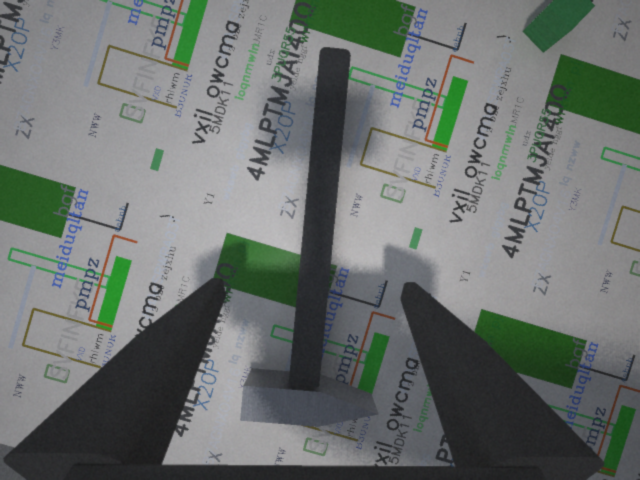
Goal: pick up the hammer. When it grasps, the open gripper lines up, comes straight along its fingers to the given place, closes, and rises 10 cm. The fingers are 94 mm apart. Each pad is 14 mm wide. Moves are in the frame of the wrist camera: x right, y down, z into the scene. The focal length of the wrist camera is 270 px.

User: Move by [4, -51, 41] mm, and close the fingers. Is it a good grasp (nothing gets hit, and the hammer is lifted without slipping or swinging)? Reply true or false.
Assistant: false
